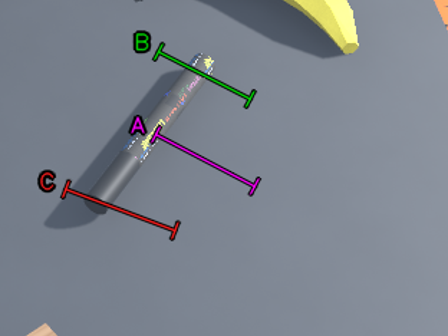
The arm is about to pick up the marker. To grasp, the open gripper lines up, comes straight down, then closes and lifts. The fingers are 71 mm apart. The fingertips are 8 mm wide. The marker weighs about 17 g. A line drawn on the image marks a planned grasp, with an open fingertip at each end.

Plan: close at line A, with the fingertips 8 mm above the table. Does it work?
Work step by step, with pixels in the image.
Open fingertips: [155, 134] and [254, 186]
Way in: a finger hits the marker at [150, 126].
Answer: No.
